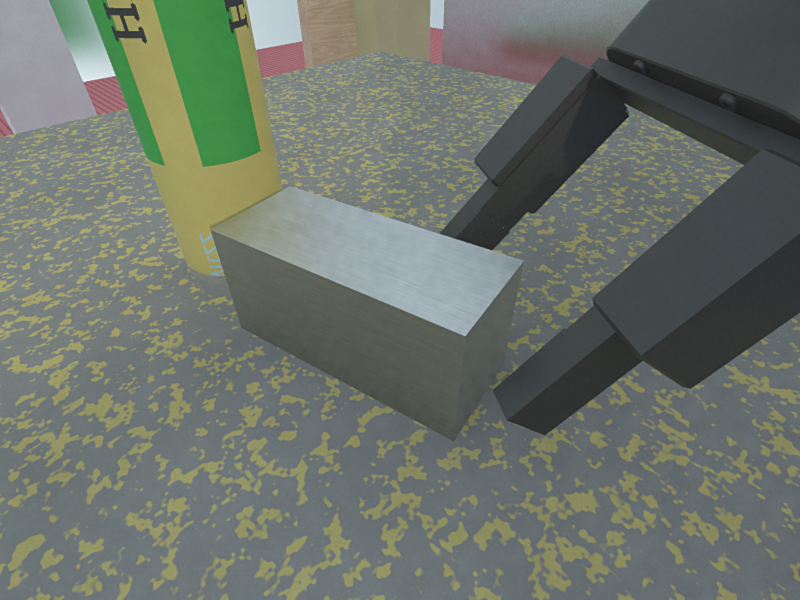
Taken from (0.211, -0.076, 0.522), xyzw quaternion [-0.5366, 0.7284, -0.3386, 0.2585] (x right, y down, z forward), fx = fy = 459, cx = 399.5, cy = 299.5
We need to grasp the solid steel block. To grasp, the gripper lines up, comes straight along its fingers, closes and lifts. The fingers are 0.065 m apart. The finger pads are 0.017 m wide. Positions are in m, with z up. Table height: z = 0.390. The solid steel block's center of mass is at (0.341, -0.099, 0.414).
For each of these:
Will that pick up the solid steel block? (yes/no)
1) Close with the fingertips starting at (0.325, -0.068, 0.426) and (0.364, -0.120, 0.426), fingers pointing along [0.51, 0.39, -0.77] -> yes
